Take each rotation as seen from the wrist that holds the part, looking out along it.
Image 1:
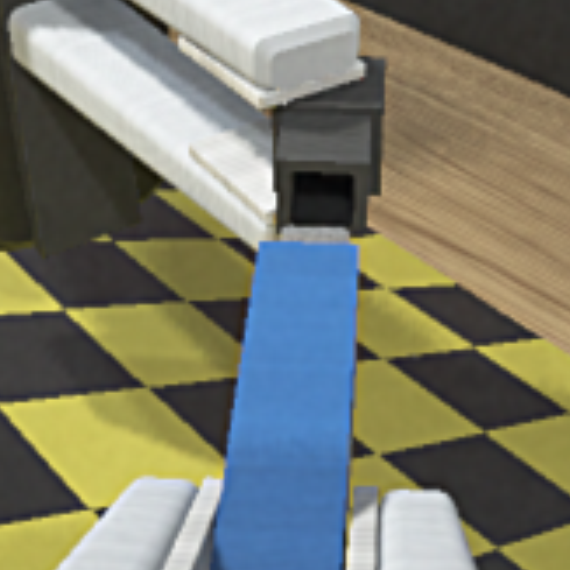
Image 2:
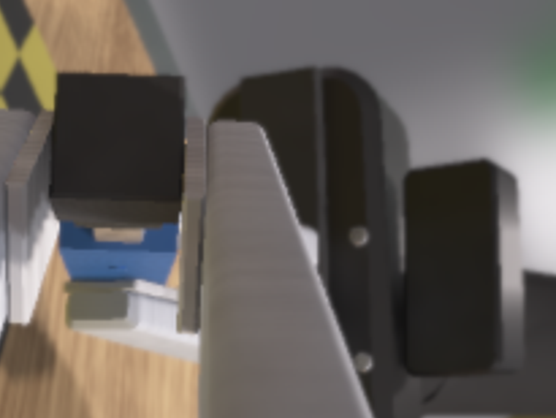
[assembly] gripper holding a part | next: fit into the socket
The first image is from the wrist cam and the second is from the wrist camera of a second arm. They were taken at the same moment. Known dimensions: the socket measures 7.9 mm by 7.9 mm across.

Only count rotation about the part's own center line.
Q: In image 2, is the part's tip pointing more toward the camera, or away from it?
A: Toward

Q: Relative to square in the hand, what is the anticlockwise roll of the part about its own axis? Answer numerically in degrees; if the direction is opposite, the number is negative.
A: 0
